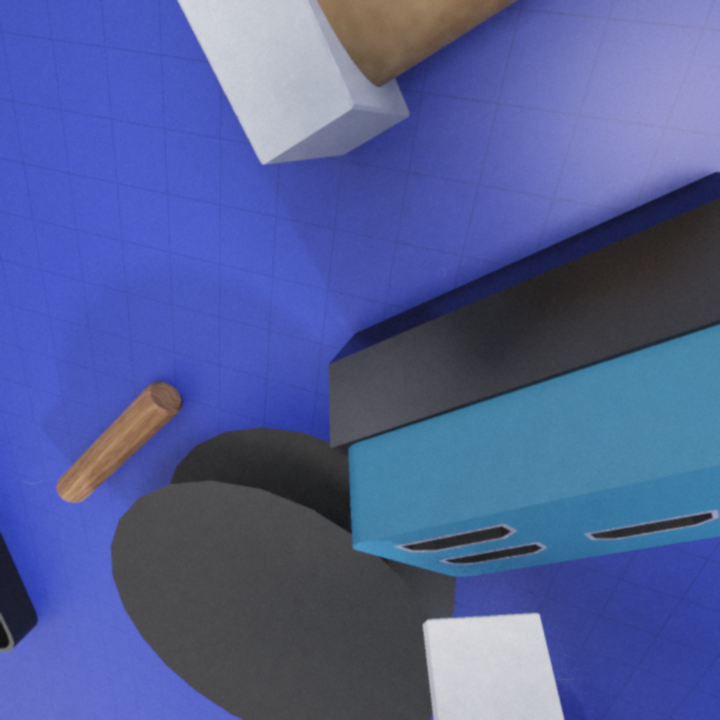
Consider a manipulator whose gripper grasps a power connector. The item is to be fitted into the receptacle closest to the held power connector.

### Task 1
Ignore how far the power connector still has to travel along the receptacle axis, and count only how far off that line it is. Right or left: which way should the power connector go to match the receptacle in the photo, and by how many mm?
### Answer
Left, 1 mm
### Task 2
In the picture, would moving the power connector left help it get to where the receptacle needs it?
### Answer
Yes
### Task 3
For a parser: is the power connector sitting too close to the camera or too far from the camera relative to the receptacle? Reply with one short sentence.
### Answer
It is too far from the camera.
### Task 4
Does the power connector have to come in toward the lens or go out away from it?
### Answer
in
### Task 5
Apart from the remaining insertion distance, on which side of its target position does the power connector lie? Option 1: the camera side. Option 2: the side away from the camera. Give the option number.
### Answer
2
